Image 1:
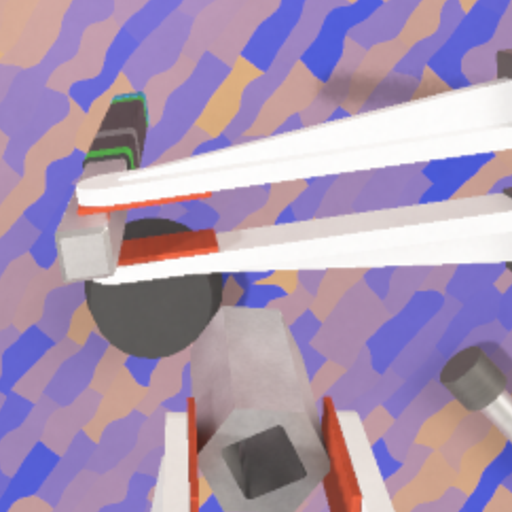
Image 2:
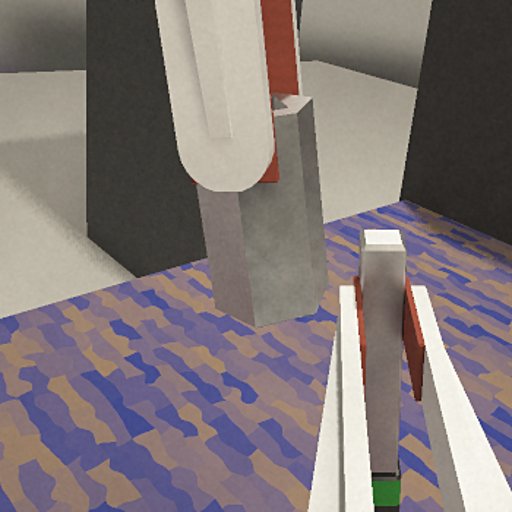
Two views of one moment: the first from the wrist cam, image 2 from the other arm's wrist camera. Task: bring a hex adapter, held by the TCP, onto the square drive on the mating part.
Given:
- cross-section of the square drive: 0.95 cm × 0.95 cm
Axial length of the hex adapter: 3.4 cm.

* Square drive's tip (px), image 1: (84, 256)
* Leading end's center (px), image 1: (245, 351)
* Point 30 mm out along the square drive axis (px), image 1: (64, 320)
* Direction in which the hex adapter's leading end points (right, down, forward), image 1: [-0.02, -0.34, 0.94]
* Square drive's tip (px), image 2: (382, 236)
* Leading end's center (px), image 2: (273, 296)
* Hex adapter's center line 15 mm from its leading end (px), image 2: (264, 216)
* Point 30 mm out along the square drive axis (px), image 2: (387, 98)
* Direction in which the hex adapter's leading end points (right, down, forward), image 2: [0.08, 0.95, 0.32]
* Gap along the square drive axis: 0.8 mm
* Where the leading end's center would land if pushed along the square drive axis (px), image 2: (273, 300)
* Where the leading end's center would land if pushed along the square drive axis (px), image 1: (245, 349)
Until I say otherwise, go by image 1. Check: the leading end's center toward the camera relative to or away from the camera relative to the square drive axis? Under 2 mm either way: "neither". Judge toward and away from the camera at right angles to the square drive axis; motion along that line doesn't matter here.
Away
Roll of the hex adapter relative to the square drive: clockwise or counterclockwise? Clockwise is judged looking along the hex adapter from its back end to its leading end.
Counterclockwise
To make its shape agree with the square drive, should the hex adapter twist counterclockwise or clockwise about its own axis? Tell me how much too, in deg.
Clockwise, 18.0°
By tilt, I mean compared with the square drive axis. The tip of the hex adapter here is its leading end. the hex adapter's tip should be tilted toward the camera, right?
no
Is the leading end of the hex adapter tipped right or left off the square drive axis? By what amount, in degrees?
Left, 0.5°
